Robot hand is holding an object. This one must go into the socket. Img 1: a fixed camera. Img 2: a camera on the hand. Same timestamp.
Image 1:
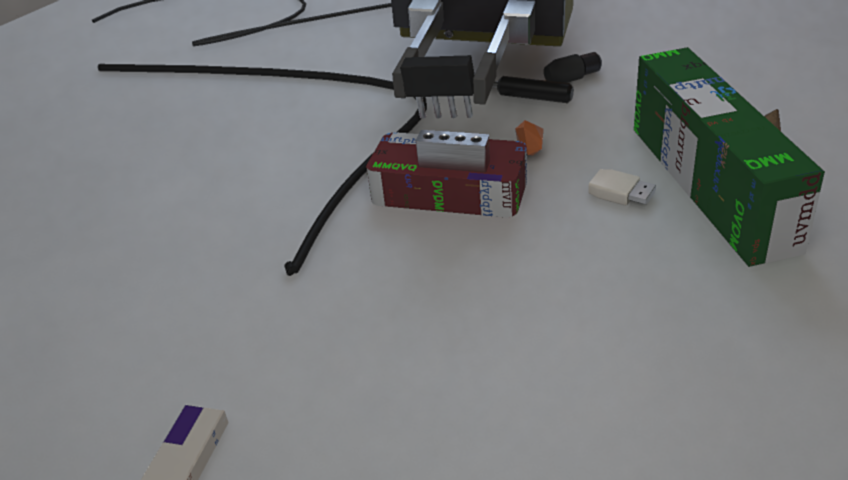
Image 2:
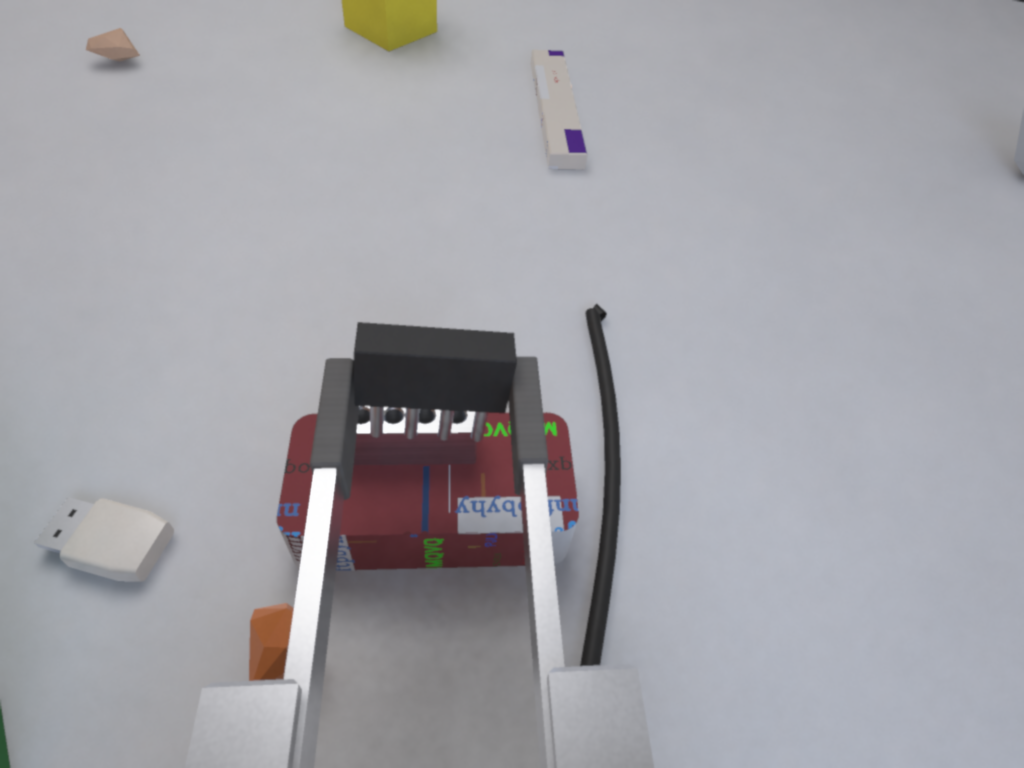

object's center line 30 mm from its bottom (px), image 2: (436, 345)

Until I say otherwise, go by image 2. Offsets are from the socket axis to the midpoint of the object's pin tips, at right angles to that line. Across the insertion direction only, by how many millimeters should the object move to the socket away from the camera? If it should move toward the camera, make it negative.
+10.1 mm

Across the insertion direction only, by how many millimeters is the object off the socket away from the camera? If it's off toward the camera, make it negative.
-10.1 mm
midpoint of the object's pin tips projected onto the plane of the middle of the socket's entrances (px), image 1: (447, 126)
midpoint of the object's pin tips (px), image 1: (446, 116)
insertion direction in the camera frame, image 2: [-0.07, 0.62, 0.78]
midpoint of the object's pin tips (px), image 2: (427, 434)
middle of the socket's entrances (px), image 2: (409, 415)

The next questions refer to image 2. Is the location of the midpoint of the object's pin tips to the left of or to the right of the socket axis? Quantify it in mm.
right, 4.1 mm

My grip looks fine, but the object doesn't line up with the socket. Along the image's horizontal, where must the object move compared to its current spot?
To the left of it.
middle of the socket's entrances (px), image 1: (452, 137)
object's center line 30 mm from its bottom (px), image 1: (435, 63)

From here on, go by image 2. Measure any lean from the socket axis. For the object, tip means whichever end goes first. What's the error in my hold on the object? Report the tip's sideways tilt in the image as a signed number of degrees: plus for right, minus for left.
-5°

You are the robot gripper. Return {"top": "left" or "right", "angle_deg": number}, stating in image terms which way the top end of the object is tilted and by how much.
{"top": "right", "angle_deg": 5}

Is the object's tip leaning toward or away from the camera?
It's leaning toward the camera.

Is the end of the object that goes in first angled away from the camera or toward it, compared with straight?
toward
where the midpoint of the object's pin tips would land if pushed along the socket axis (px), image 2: (428, 447)
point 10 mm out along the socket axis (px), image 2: (407, 391)

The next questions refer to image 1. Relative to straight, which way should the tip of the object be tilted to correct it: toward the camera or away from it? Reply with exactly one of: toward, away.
toward

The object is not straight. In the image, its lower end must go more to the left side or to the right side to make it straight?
left
